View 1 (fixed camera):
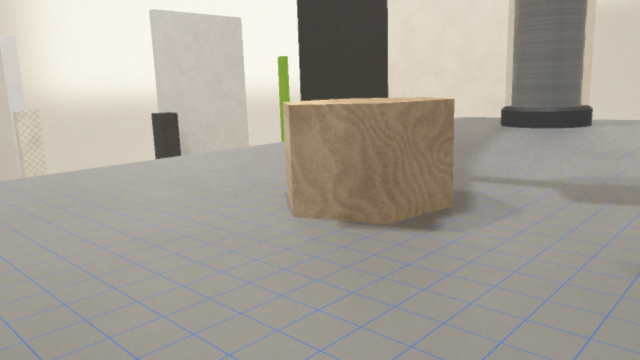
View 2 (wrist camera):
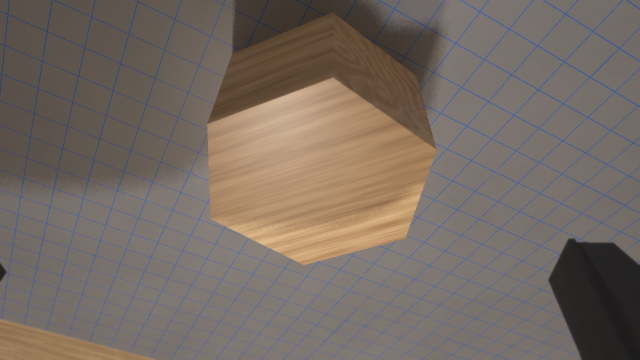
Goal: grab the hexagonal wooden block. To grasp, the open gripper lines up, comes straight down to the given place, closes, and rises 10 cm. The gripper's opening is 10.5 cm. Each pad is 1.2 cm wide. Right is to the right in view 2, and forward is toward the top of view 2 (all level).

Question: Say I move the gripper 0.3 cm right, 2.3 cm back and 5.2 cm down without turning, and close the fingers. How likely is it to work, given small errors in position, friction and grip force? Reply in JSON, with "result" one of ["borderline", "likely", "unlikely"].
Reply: {"result": "likely"}
